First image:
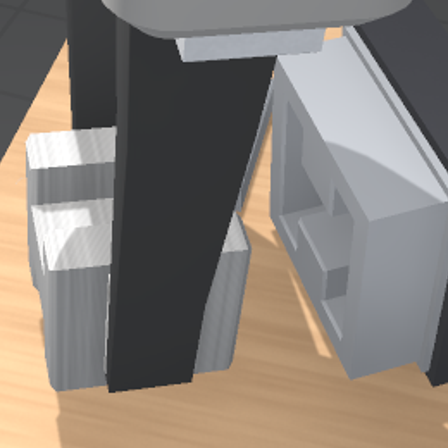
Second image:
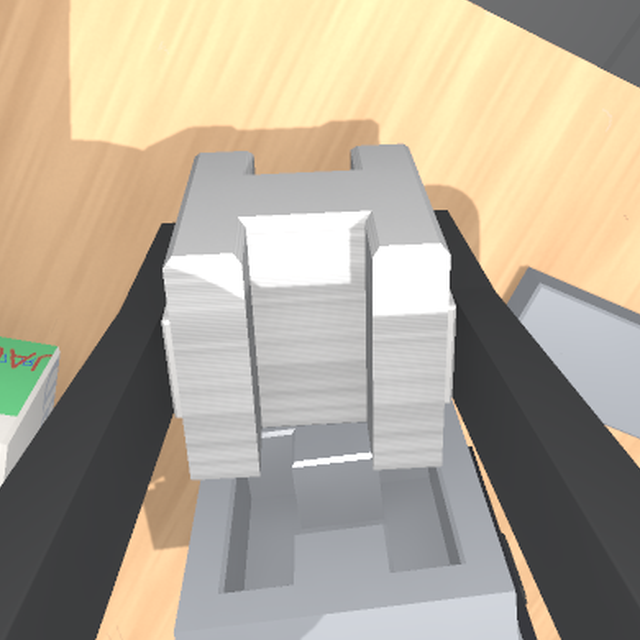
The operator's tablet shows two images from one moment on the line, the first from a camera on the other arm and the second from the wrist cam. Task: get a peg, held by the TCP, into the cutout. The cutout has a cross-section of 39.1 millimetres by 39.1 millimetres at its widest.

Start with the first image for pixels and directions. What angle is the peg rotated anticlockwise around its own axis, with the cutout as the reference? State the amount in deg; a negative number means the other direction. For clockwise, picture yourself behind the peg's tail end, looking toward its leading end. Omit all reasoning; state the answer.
0.2

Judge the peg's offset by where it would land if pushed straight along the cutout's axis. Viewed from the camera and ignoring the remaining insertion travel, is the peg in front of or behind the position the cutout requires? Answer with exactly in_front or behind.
in_front

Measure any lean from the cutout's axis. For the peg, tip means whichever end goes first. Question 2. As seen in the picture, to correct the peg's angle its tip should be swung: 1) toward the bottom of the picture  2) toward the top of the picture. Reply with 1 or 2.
2

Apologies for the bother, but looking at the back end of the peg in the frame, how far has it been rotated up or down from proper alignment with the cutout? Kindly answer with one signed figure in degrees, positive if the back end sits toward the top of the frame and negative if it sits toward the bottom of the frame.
+8.0°

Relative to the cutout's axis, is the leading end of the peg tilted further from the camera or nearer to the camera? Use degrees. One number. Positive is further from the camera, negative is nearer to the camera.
1.8

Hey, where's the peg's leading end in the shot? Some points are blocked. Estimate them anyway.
[221, 244]

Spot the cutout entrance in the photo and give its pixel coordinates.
[312, 217]

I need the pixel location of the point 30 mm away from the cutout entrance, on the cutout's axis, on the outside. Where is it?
[183, 250]

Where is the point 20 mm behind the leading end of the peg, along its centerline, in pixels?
[131, 254]

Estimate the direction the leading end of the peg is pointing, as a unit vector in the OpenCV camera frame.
[0.97, -0.10, 0.21]

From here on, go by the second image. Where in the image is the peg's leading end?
[313, 394]

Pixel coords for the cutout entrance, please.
[336, 491]

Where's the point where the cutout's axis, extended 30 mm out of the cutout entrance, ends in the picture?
[316, 351]

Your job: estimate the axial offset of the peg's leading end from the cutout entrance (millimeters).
21.8

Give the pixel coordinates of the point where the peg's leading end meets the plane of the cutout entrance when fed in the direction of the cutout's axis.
[327, 494]

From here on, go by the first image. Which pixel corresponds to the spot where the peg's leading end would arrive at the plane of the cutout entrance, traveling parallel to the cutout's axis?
[315, 220]

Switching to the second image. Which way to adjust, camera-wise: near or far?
Far.

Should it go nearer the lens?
No
